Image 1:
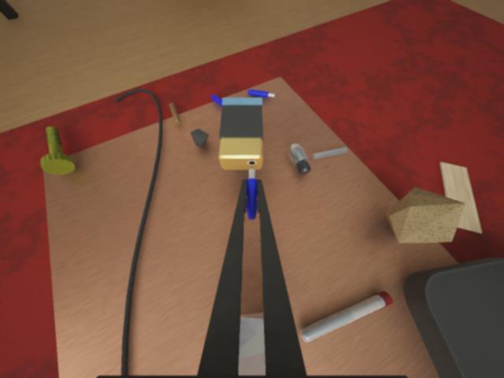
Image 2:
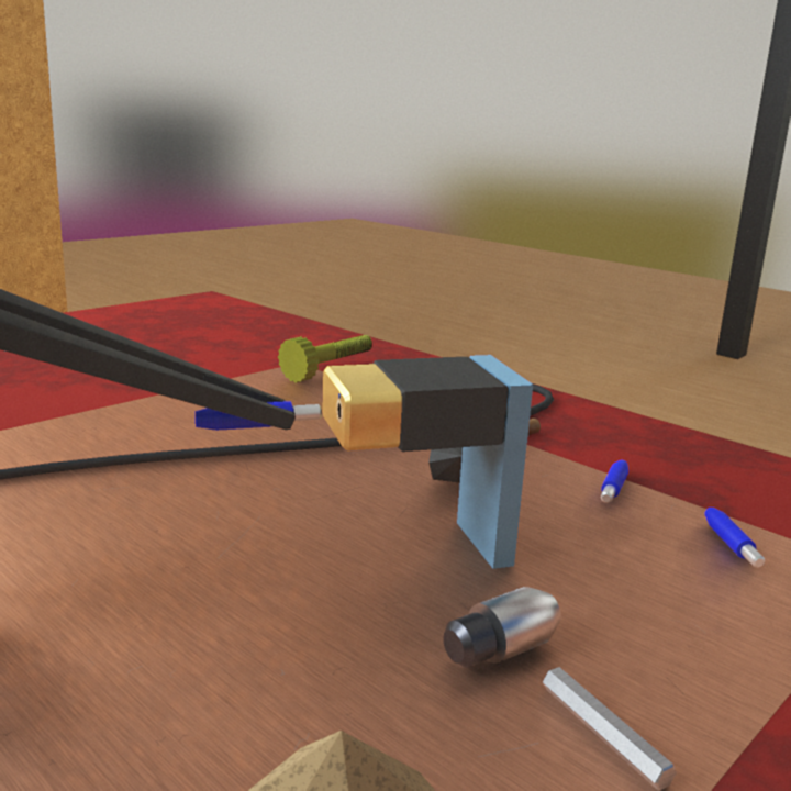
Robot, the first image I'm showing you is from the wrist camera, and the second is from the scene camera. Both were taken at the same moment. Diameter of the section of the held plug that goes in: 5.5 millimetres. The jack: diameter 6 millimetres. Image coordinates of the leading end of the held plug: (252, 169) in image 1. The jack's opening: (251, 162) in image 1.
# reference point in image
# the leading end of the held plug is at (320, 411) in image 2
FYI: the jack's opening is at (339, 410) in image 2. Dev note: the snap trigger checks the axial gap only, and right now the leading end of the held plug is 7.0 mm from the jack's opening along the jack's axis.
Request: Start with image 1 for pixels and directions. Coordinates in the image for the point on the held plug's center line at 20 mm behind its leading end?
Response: (251, 190)
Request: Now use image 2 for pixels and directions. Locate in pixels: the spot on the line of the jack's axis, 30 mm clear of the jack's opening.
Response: (257, 415)
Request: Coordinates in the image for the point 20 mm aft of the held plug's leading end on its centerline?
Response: (266, 415)
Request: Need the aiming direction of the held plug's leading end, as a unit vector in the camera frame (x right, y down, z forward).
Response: [0.95, -0.05, 0.29]
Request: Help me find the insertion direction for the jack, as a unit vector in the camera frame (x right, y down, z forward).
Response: [0.95, -0.05, 0.29]
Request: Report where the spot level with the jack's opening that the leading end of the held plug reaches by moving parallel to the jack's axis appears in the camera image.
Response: (339, 410)
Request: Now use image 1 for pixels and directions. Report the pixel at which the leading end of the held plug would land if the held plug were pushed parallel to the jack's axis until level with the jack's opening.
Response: (252, 162)
